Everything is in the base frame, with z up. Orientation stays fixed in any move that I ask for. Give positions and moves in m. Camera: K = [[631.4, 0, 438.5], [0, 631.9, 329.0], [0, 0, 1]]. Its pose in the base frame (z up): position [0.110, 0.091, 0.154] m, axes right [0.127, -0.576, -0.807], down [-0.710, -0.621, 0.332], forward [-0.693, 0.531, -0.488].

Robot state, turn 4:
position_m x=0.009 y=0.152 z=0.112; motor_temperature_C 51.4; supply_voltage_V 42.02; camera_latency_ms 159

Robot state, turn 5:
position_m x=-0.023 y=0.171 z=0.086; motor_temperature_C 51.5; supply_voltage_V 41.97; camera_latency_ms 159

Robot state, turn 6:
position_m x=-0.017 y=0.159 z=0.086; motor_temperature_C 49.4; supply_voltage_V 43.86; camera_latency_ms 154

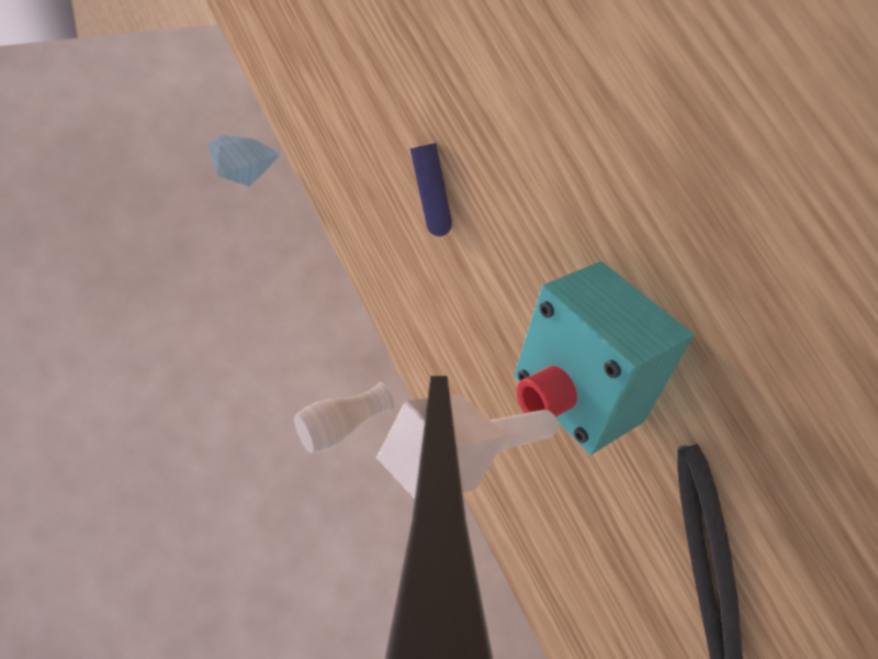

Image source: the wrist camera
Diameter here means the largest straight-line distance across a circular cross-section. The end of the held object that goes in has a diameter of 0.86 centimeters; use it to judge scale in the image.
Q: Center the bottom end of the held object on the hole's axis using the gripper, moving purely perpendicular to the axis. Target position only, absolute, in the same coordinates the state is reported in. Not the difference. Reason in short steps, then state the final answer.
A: Now at x=-0.017 y=0.159 z=0.086
Move by x=0.000 y=0.009 z=0.000
x: -0.017 + 0.000 = -0.017
y: 0.159 + 0.009 = 0.168
z: 0.086 + 0.000 = 0.086
=> x=-0.017 y=0.168 z=0.086

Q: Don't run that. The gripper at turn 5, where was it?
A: x=-0.023 y=0.171 z=0.086

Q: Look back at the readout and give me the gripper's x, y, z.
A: x=-0.017 y=0.159 z=0.086

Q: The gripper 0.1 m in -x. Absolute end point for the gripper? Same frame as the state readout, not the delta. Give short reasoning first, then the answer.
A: Now at x=-0.017 y=0.159 z=0.086
Move by x=-0.100 y=0.000 z=0.000
x: -0.017 - 0.100 = -0.117
y: 0.159 + 0.000 = 0.159
z: 0.086 + 0.000 = 0.086
=> x=-0.117 y=0.159 z=0.086
